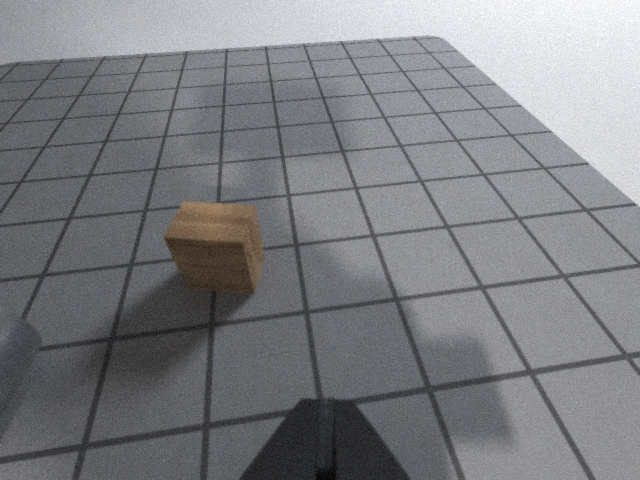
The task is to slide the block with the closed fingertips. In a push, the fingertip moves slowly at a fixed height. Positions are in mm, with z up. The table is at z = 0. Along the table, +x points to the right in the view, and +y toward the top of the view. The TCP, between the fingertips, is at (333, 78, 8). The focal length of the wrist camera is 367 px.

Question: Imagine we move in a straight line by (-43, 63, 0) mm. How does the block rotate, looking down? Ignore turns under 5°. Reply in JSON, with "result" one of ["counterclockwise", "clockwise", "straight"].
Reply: {"result": "counterclockwise"}
